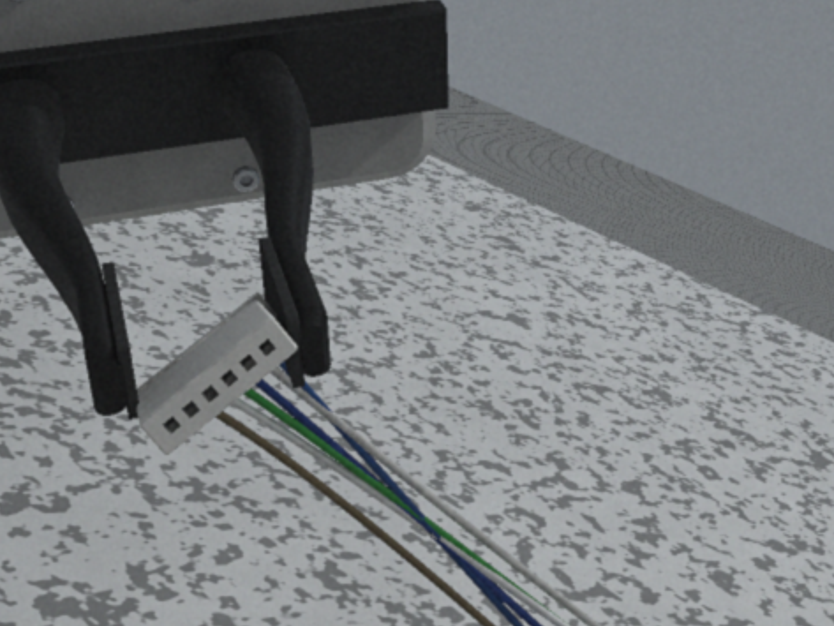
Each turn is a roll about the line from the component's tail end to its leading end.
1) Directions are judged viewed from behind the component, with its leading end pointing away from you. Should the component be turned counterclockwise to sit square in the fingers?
yes

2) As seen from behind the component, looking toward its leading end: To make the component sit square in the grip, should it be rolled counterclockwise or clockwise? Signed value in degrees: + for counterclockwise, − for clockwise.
30

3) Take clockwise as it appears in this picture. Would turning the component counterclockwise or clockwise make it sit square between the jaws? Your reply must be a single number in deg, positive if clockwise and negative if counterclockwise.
30

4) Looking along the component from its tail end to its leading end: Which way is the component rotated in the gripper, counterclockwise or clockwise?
clockwise
